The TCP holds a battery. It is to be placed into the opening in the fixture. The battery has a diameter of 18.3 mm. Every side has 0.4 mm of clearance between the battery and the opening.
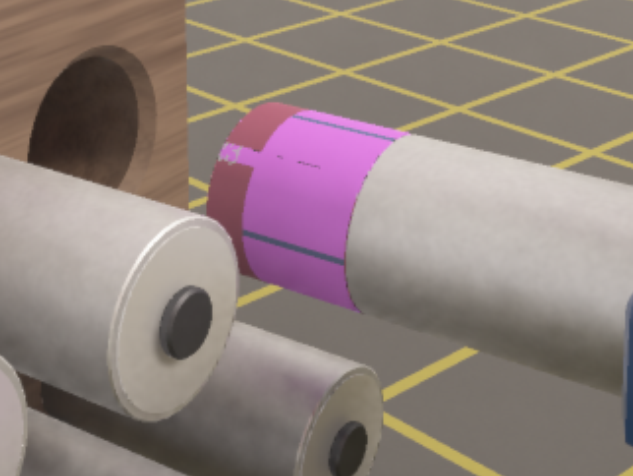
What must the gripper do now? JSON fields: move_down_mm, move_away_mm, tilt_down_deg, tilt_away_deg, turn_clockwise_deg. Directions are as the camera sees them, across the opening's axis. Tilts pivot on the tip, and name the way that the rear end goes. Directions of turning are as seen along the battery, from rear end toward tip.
{"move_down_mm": -0.1, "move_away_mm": 0.0, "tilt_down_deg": 0, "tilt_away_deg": 0, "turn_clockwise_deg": 0}
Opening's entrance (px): (95, 141)
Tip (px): (255, 187)
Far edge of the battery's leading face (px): (298, 198)
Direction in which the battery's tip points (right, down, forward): [-0.80, -0.20, 0.56]
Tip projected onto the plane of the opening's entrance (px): (95, 142)
